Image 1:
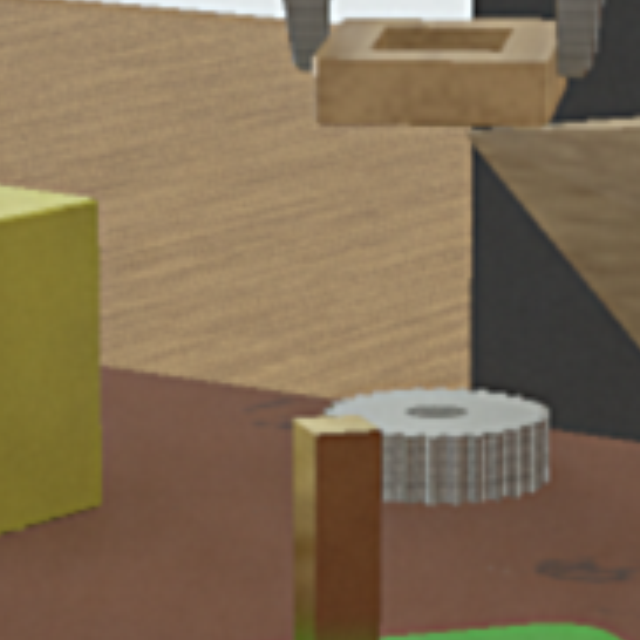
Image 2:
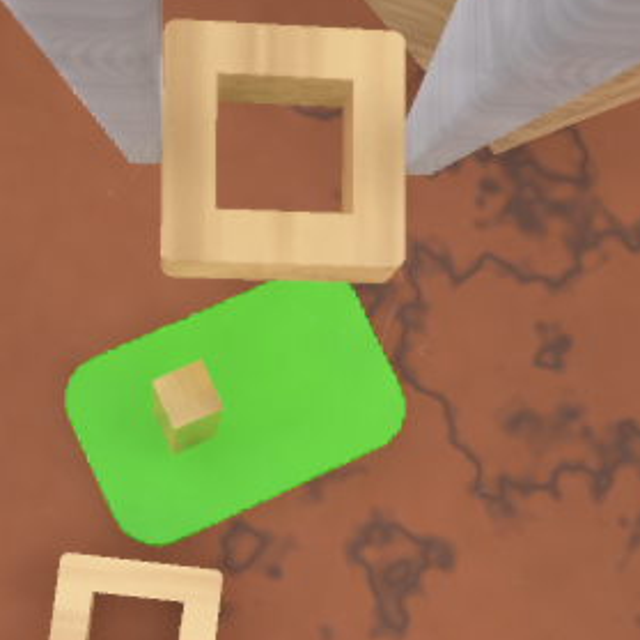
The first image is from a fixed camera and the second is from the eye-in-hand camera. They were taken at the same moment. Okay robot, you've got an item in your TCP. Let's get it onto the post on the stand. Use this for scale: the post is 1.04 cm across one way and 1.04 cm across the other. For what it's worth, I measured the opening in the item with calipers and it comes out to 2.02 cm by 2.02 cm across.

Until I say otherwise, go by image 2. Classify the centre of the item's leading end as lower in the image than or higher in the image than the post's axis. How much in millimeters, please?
27.7 mm higher

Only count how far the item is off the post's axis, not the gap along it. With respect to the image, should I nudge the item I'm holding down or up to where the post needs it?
down

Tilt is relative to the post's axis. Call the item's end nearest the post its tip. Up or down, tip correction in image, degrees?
Down 2°

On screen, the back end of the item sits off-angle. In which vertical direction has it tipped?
Down

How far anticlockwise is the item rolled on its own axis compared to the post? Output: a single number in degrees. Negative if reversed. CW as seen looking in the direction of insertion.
-25

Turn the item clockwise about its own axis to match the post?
No
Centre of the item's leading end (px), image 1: [442, 103]
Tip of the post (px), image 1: [337, 424]
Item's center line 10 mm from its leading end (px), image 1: [442, 39]
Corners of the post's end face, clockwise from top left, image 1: [294, 419], [359, 414], [381, 429], [314, 433]
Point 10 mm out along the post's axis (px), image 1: [337, 359]
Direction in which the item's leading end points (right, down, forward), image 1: [0.00, 0.97, 0.23]
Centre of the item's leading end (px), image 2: [278, 167]
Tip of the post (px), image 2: [187, 394]
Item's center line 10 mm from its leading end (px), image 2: [284, 143]
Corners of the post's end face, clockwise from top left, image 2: [151, 380], [201, 359], [223, 407], [174, 429]
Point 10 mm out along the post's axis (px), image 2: [189, 384]
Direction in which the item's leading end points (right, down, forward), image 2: [-0.09, 0.07, 0.99]
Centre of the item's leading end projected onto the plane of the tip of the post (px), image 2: [254, 256]
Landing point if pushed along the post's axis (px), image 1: [441, 387]

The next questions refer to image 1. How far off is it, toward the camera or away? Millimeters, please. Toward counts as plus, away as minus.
-26.0 mm

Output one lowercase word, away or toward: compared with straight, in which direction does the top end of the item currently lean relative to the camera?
toward
